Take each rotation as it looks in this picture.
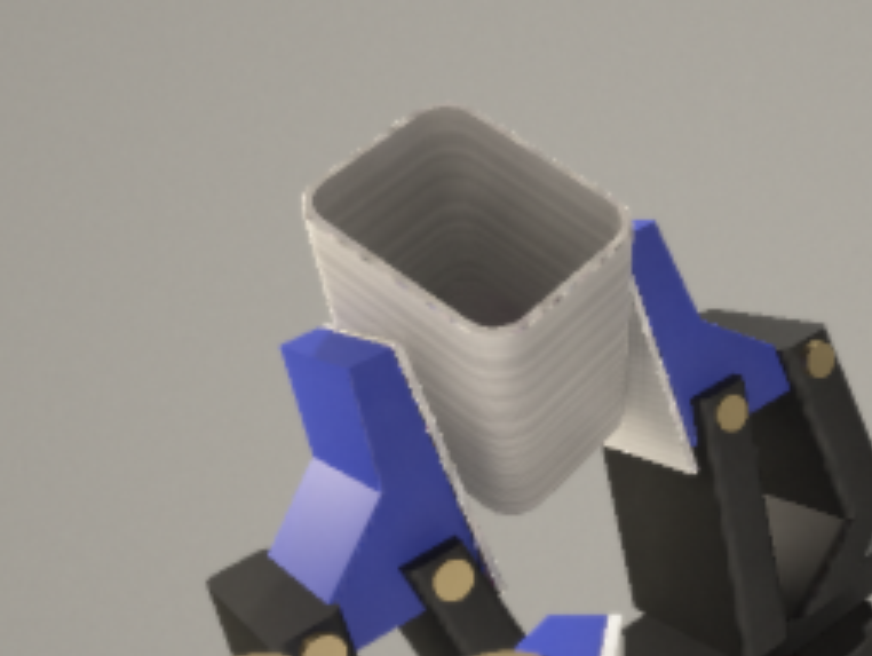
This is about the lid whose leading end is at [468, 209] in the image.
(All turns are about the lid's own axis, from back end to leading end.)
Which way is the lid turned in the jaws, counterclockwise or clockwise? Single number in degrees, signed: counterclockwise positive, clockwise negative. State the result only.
+13
